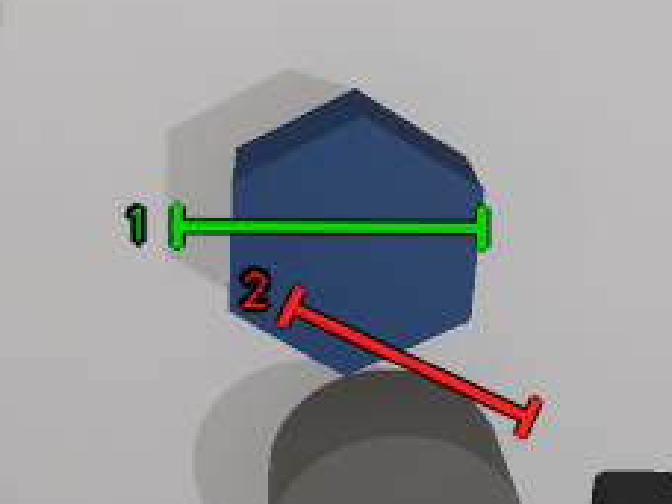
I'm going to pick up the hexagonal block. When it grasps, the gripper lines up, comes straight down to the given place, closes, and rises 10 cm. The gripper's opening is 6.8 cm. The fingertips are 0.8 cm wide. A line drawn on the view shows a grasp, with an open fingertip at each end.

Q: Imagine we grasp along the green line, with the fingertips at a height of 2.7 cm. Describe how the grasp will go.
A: The fingers miss it, and close on air.
